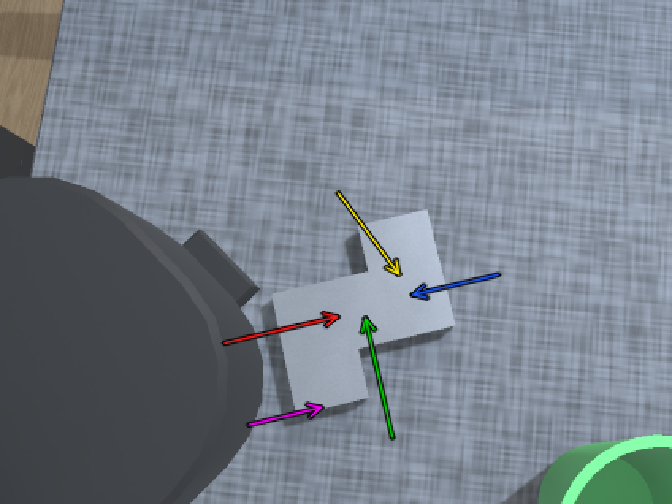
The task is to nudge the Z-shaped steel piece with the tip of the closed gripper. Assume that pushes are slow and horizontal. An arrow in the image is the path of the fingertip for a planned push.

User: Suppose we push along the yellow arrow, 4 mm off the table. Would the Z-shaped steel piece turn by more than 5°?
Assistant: Yes.
